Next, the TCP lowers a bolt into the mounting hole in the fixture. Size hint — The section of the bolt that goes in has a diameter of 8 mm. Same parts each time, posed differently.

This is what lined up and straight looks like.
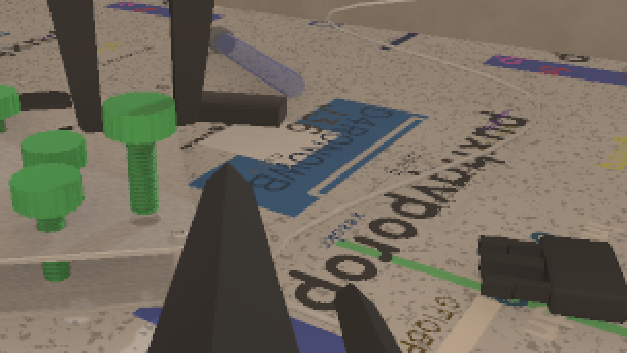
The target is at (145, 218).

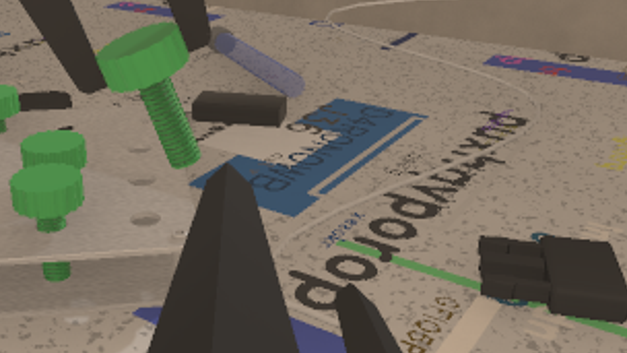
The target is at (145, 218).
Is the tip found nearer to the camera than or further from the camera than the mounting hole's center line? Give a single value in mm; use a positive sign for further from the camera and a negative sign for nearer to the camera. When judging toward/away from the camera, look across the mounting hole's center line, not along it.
-23.8
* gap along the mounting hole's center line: 27.4 mm

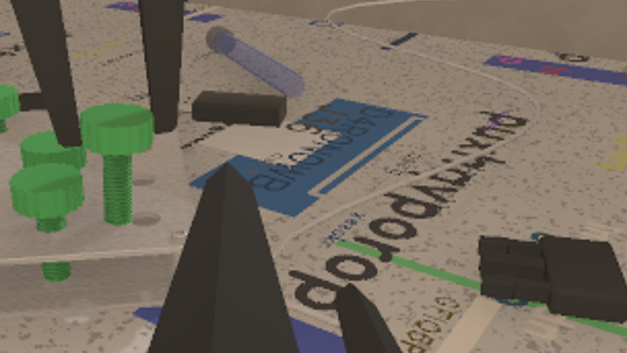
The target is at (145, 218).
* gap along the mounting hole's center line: 0.4 mm

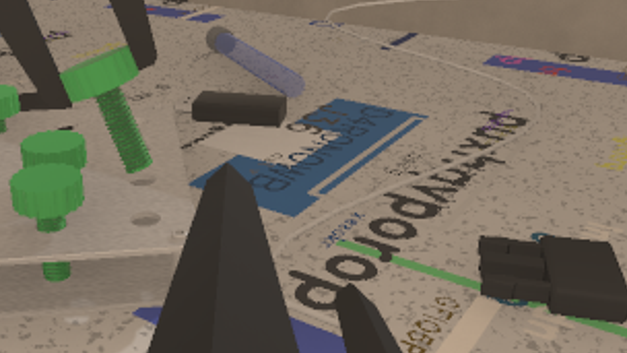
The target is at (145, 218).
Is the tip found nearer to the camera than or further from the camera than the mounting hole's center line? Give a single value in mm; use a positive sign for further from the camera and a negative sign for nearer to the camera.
-1.4
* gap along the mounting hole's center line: 16.3 mm

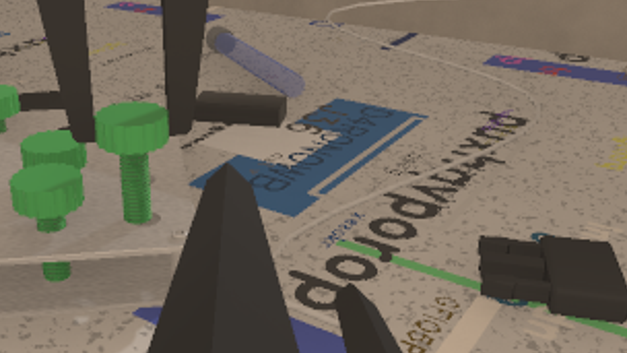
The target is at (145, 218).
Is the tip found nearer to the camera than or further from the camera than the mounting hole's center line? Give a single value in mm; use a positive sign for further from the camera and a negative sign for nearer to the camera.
0.0
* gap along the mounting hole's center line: 0.5 mm
